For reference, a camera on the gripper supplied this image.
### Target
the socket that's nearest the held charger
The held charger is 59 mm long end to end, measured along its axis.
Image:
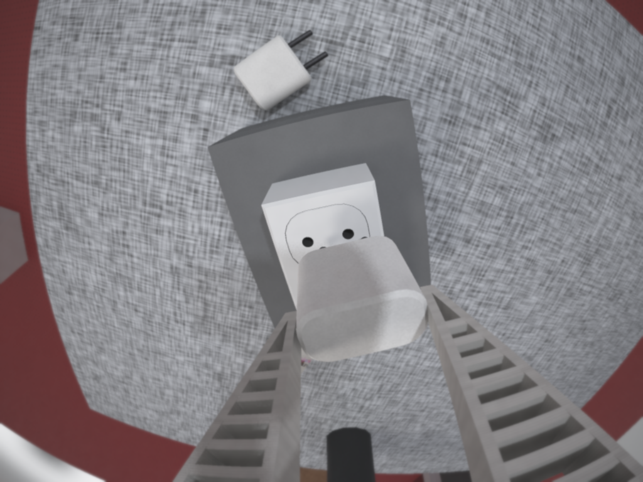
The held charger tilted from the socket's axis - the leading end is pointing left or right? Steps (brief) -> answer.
Leading end at [344, 245]
50 mm back along its center line: [360, 314]
If it were straight, that would be at [351, 318]
The difference has a component of 9.4 px right
At about 3.14 px/mm, that's 9.4 / 3.14 = 3.0 mm
Its back end leans asin(3.0 / 50) = 3° that way, so its leading end points left
=> Left

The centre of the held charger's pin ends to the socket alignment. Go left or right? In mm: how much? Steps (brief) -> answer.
Leading end at [344, 245], socket at [327, 238]
Gap along the axis ≈ 4.8 mm
Pushed straight in, it lands at [343, 240]
Its miss has a component of 15.4 px right
Scale that way ≈ 2.17 px/mm
Offset = 15.4 / 2.17 = 7.1 mm
=> Left, 7.1 mm

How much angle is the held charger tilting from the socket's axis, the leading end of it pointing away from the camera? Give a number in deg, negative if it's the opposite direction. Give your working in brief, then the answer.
If it were straight, the held charger would be seen about 28° from end-on
It's seen about 27° from end-on
Its back end leans 28 - 27 = 1° towards the camera, so its leading end points away from the camera
=> 1

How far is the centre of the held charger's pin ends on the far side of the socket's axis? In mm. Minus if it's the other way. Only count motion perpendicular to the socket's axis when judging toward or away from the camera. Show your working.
Leading end at [344, 245], socket at [327, 238]
Gap along the axis ≈ 4.8 mm
Pushed straight in, it lands at [343, 240]
Its miss has a component of 3.5 px away from the camera
Scale that way ≈ 1.94 px/mm
Offset = 3.5 / 1.94 = 1.8 mm
=> 1.8

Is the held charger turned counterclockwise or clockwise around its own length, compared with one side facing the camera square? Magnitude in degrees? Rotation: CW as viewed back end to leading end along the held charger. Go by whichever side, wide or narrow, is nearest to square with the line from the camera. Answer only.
Clockwise, 1 deg

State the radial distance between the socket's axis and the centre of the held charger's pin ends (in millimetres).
7.3 mm
